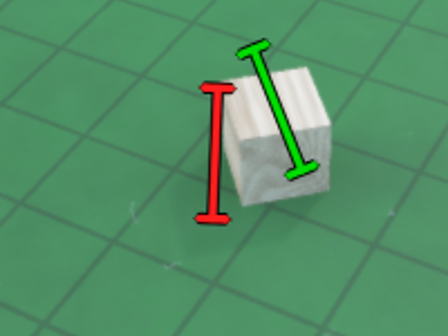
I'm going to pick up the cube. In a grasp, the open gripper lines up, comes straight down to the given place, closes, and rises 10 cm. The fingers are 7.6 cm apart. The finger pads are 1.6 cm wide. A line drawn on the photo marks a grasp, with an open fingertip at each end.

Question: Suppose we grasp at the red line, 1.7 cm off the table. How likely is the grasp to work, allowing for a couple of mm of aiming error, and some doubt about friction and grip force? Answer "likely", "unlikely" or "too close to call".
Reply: unlikely
